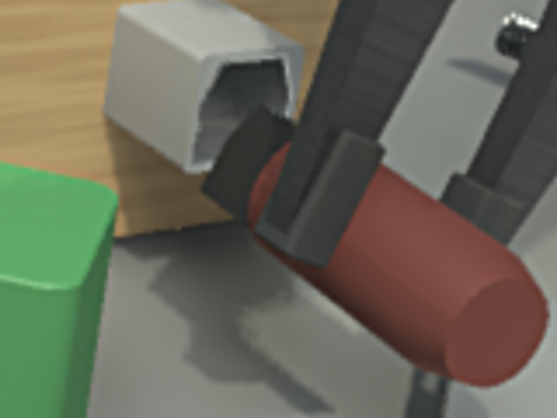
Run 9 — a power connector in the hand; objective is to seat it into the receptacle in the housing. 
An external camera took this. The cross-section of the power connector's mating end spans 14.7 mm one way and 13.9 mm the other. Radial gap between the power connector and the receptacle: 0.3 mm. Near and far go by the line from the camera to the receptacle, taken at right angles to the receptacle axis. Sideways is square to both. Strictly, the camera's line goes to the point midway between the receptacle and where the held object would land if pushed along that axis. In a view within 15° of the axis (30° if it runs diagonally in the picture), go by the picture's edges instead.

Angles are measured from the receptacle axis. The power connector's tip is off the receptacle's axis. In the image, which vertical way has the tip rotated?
Up
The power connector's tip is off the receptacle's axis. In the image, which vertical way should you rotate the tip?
Down
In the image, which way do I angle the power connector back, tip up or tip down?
Tip down
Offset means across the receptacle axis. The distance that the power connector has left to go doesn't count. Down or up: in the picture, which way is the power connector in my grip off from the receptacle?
down
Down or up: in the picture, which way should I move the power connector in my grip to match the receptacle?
up
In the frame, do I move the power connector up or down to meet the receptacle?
up
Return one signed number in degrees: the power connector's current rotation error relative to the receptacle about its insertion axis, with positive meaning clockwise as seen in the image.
23
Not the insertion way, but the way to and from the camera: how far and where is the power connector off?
2.3 mm too close to the camera
